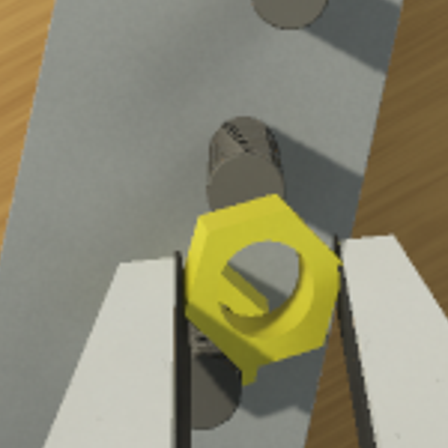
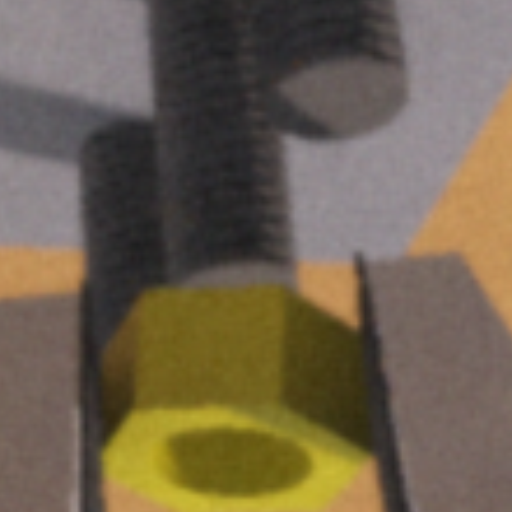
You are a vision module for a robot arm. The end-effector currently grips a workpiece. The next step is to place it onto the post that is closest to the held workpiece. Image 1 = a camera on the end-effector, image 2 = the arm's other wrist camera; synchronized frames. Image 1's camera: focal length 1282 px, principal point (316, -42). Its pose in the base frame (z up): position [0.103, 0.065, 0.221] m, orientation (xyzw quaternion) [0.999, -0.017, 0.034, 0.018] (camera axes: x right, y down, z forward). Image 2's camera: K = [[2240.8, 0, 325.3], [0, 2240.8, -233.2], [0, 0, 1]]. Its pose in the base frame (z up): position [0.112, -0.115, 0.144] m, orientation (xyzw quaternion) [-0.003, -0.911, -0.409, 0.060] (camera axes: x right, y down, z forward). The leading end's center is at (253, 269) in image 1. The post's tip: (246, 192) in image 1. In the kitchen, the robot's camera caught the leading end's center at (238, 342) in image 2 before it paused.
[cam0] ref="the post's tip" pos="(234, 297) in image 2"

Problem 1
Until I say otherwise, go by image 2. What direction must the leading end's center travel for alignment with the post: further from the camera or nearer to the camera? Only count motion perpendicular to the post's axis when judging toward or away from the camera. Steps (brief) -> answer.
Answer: Image 2: leading end at (238, 342), post at (234, 297)
Image 1: leading end at (253, 269), post at (246, 192)
Let g be the gap along the axis, d the offset away from image 2's camera, and s the offset to the right in image 2
s ≈ -0.1 mm
In image 2 it looks 2.9 mm out along the axis: 0.88 g + 0.47 d = 2.9
In image 1 it looks 8.9 mm out along the axis: 0.21 g - 0.98 d + 0.03 s = 8.9
Solving: g = 7.3 mm, d = -7.5 mm
Answer: further

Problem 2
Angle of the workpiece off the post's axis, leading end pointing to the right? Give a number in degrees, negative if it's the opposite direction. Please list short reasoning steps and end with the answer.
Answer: Leading end at (238, 342)
10 mm back along its center line: (229, 485)
If it were straight, that would be at (251, 484)
The difference has a component of 21.8 px to the left
At about 15.61 px/mm, that's 21.8 / 15.61 = 1.4 mm
Its rear end leans asin(1.4 / 10) = 8° that way, so its leading end points to the right
Answer: 8
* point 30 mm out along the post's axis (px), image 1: (250, 258)
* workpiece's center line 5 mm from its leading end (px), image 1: (260, 281)
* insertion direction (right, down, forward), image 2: [-0.11, -0.74, 0.66]
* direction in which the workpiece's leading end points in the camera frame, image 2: [0.03, -0.75, 0.66]
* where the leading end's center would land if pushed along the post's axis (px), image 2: (229, 244)
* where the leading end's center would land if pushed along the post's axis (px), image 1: (252, 253)

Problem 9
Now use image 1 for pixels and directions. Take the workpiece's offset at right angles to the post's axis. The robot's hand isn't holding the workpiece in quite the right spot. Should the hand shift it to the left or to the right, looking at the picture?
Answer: It should shift it to the left.
